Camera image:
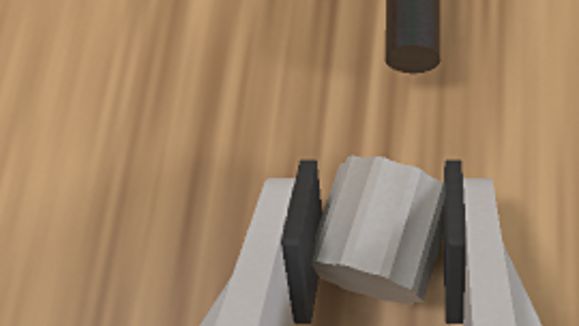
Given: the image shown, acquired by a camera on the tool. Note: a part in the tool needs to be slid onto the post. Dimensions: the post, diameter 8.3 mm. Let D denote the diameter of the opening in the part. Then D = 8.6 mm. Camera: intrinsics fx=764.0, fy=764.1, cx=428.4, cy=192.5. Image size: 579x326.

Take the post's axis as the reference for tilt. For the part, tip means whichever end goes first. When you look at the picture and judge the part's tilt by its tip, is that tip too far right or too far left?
The tip is too far right.

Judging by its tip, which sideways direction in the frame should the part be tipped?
Left

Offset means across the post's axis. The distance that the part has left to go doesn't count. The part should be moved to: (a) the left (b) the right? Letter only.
b

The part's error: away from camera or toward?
Away from the camera.
